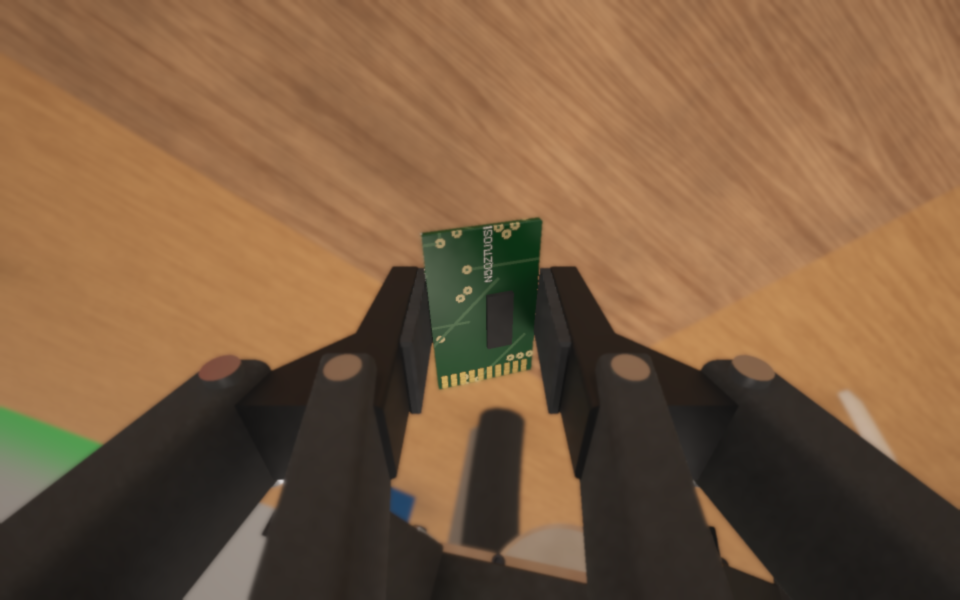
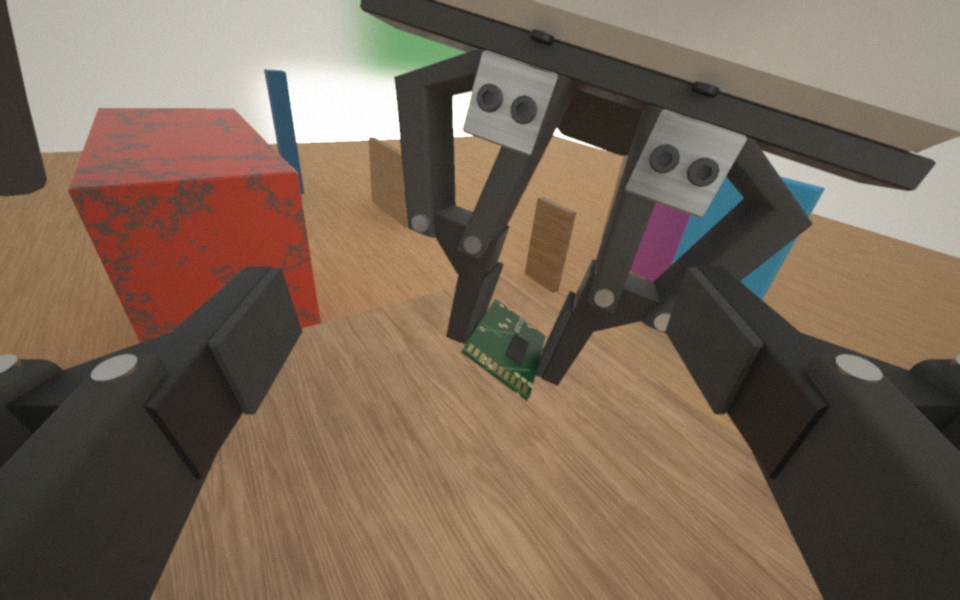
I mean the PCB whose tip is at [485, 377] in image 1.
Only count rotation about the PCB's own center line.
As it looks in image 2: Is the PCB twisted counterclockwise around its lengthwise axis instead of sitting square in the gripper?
No

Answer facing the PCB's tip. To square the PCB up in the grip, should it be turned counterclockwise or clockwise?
Counterclockwise

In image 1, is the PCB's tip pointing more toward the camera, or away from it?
Away
